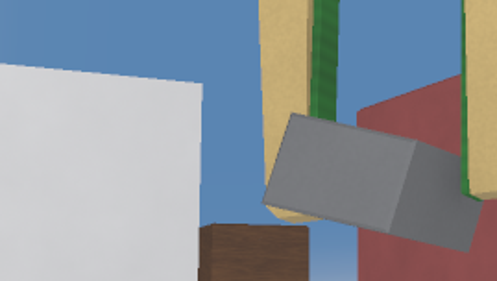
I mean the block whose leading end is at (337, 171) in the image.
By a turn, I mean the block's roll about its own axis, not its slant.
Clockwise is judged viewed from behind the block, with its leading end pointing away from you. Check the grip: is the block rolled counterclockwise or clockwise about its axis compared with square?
counterclockwise
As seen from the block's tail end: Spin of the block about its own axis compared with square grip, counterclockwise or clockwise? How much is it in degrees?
counterclockwise, 19°
